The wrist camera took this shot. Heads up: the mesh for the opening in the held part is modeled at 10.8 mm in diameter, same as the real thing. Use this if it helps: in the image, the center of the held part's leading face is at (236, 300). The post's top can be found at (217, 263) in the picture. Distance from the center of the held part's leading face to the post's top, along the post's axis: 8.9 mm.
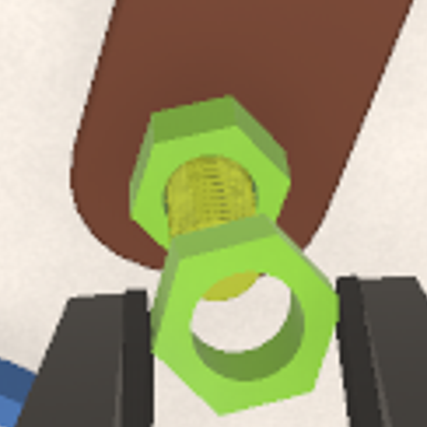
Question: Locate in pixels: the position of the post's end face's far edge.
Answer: (222, 302)
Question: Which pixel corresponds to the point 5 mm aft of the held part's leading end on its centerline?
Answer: (243, 316)
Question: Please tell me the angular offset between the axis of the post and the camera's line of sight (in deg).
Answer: 30 degrees
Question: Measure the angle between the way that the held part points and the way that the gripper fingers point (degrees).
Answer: 21 degrees
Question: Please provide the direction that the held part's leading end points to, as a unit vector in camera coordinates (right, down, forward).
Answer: [-0.12, -0.38, 0.92]
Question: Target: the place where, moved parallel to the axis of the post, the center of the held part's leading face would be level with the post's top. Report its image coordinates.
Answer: (231, 256)
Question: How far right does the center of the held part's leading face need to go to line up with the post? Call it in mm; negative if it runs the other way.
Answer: -1.5
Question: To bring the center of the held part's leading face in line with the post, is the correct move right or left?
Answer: Left
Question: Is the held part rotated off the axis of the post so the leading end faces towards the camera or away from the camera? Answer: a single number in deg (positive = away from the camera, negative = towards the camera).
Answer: 13
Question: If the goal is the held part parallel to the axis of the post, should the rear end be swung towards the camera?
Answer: No
